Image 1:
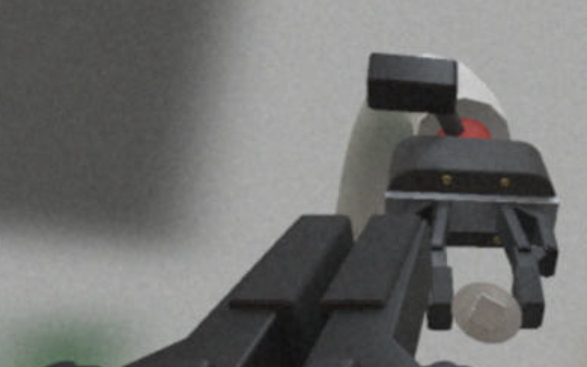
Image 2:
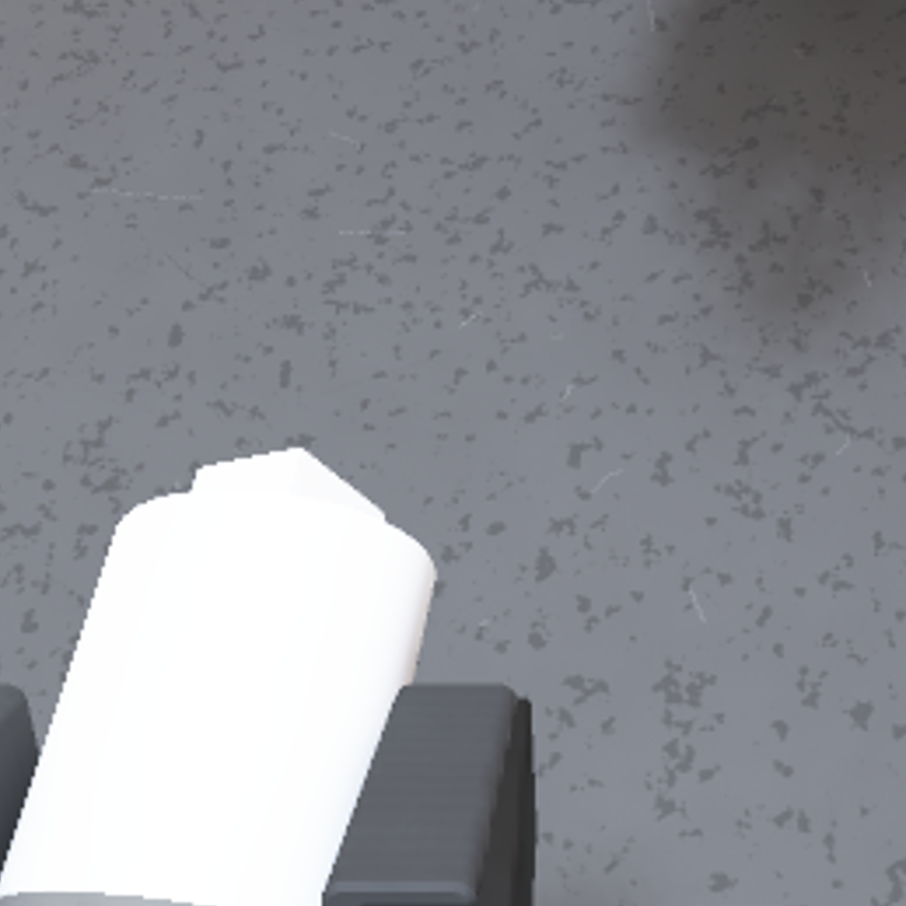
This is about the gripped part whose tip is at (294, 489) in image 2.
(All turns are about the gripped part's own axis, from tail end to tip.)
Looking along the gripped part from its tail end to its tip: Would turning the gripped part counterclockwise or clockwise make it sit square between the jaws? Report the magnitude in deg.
clockwise, 27°
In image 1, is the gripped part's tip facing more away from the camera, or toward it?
toward
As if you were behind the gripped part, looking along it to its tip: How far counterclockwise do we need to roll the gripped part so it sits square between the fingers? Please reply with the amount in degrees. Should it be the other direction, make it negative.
-27
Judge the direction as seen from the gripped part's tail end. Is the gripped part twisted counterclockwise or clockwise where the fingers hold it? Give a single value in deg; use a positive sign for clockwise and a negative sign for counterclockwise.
-27
